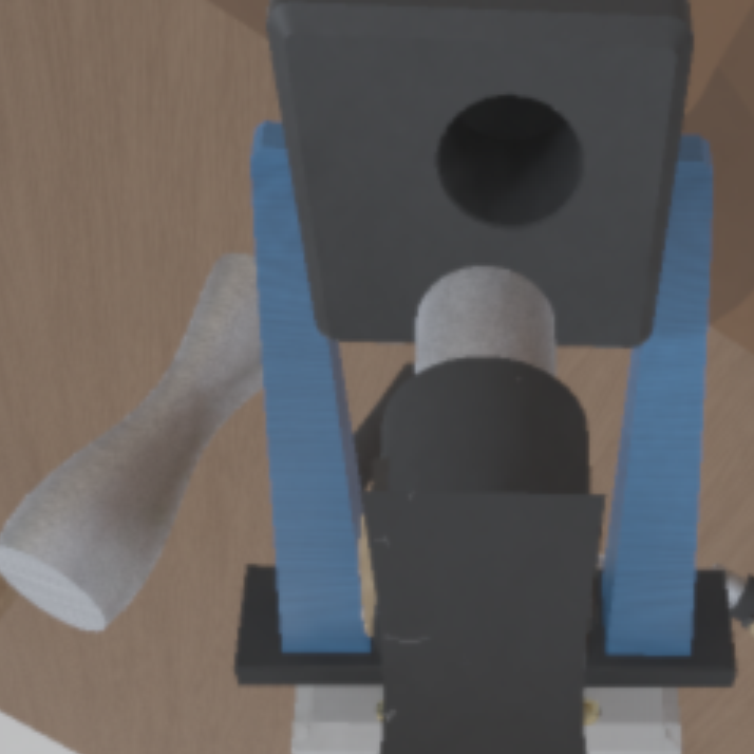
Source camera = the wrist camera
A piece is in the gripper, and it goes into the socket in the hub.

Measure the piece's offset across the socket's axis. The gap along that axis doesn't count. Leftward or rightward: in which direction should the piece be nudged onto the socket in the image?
Rightward
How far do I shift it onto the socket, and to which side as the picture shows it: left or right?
2.5 mm to the right
